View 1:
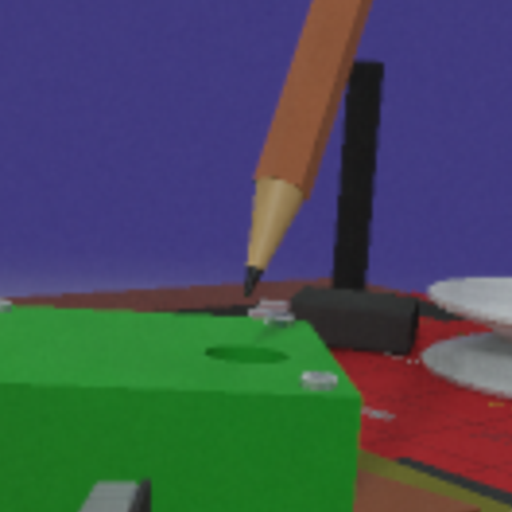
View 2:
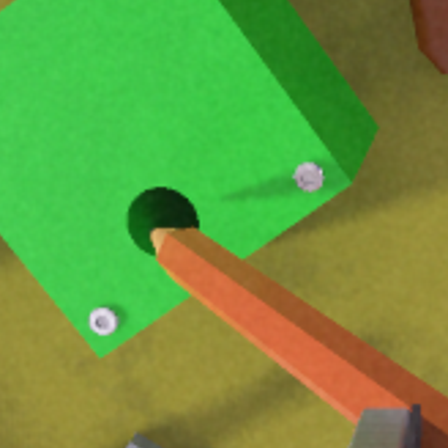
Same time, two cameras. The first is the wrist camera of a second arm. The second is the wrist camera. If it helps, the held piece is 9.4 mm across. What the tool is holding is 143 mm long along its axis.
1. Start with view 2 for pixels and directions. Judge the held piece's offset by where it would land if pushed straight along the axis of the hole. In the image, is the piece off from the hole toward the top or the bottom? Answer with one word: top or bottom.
top
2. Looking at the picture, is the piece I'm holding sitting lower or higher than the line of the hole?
higher
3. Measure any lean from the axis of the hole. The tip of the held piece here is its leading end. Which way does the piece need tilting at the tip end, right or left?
Right
